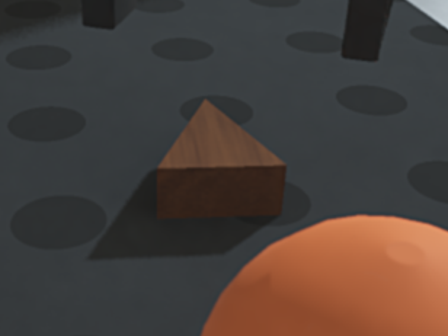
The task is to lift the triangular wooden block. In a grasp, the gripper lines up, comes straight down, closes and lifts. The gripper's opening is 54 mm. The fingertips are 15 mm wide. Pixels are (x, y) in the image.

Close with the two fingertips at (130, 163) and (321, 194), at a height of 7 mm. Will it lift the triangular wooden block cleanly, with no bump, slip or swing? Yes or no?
Yes
